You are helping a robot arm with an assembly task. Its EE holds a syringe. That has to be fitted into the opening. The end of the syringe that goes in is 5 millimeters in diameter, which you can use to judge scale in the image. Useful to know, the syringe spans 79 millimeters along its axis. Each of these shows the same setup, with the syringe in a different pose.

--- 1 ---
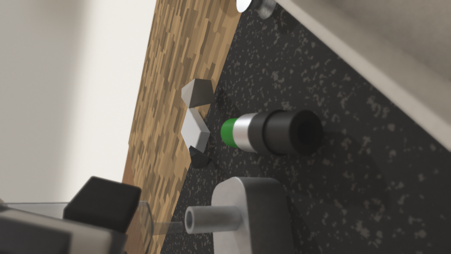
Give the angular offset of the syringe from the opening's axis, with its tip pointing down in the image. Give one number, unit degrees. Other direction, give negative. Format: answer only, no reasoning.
0

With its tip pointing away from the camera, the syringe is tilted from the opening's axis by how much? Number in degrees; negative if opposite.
0
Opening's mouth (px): (189, 219)

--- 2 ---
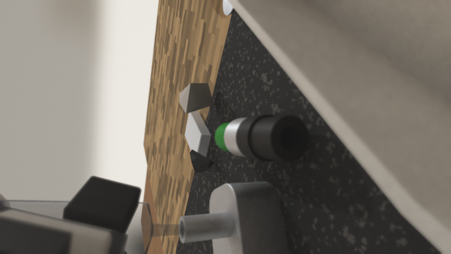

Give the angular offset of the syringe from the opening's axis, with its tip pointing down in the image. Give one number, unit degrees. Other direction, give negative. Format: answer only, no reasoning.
4

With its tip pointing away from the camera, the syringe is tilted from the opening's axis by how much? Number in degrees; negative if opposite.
5
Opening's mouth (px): (181, 229)

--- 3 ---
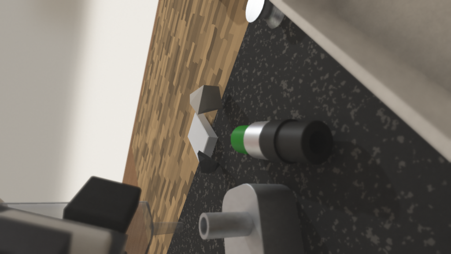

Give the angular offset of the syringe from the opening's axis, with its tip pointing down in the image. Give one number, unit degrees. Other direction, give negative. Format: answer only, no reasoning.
0

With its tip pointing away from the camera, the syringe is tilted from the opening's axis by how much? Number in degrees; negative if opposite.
0
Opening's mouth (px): (203, 225)

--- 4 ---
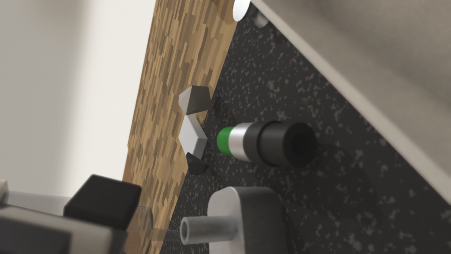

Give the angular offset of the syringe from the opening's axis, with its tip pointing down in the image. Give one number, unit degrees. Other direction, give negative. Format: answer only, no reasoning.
6

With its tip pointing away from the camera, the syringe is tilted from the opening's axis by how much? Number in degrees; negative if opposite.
6
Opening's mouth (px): (184, 230)

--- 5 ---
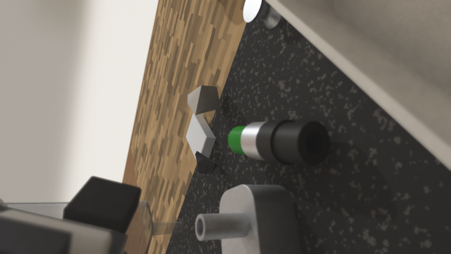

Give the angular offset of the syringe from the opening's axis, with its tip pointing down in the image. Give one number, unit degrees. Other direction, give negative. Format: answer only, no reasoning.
0

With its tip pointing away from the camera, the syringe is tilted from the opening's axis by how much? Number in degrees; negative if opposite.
0
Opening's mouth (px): (199, 227)

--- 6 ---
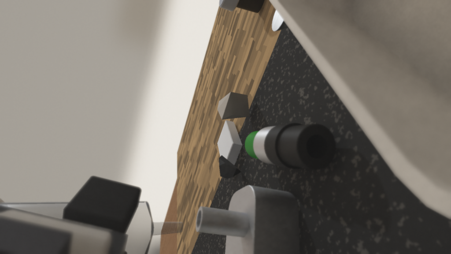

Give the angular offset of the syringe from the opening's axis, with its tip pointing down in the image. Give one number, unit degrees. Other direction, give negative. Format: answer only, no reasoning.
-9

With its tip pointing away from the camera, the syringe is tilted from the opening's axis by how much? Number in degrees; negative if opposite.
9
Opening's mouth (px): (199, 218)

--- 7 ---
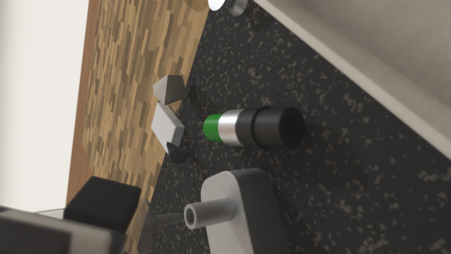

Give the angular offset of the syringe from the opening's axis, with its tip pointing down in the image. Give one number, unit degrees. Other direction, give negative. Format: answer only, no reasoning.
0

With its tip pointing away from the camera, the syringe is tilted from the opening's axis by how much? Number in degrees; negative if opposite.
0
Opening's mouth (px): (189, 216)

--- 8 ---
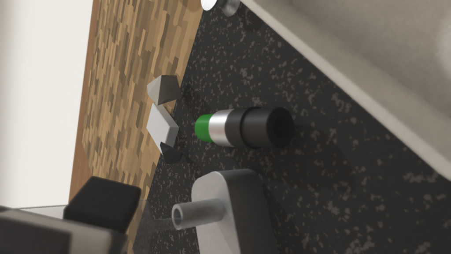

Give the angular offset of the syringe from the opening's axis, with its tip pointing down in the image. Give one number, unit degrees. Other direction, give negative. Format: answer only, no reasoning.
4

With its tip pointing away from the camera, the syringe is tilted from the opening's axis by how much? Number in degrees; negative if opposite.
-3
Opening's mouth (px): (177, 216)
